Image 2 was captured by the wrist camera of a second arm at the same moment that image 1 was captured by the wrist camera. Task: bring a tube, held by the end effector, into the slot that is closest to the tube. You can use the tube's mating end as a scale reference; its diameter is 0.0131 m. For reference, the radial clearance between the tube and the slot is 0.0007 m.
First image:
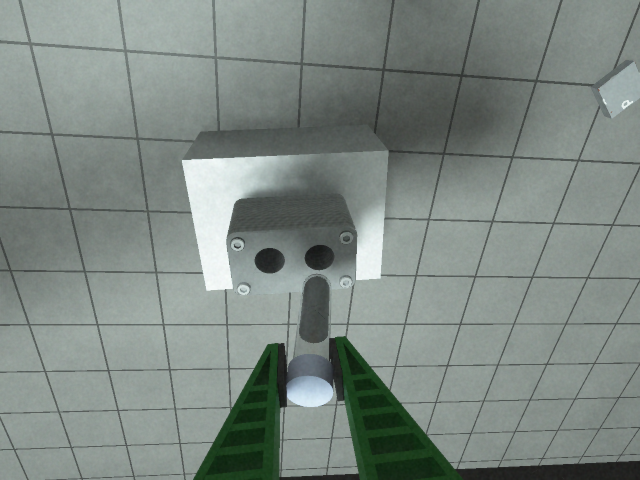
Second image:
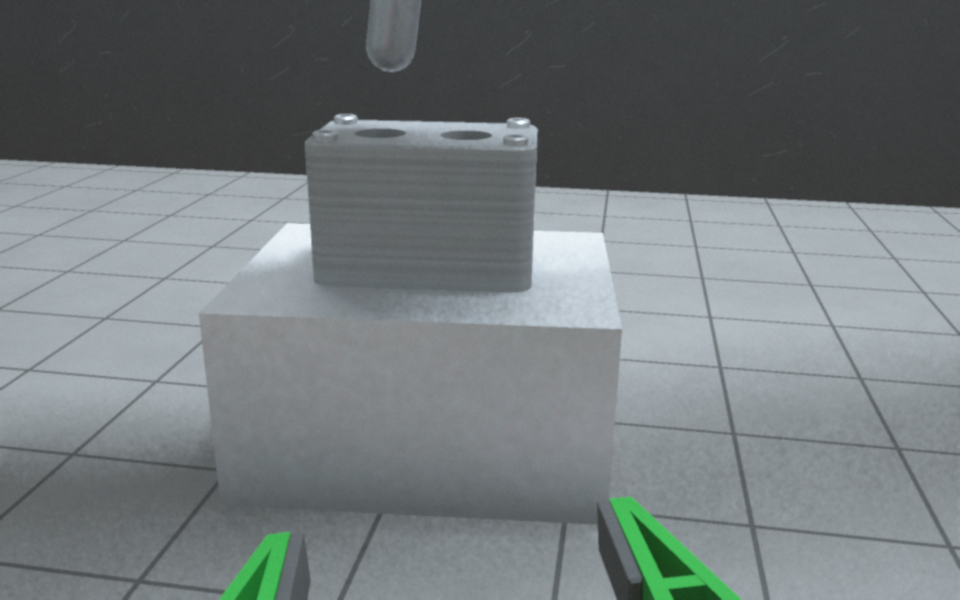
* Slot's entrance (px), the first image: (319, 257)
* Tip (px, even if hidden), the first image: (317, 279)
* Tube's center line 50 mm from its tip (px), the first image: (310, 369)
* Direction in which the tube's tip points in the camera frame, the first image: [0.04, -0.54, 0.84]
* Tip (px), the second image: (388, 70)
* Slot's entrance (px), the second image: (380, 133)
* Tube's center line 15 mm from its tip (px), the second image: (394, 13)
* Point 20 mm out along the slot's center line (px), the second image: (377, 58)
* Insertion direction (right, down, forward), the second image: [-0.01, 0.93, 0.36]
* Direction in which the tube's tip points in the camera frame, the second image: [-0.15, 0.94, 0.32]
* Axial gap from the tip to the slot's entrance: 16.7 mm
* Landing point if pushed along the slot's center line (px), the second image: (389, 132)
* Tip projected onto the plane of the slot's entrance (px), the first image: (314, 260)
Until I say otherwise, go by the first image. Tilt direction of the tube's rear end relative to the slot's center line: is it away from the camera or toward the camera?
Away
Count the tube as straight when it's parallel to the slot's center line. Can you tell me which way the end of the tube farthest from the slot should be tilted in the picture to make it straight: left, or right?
Right
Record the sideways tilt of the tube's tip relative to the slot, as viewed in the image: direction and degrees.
Right, 8.0°
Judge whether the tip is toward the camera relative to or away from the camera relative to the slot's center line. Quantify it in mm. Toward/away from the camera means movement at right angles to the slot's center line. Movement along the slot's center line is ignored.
Away, 0.8 mm
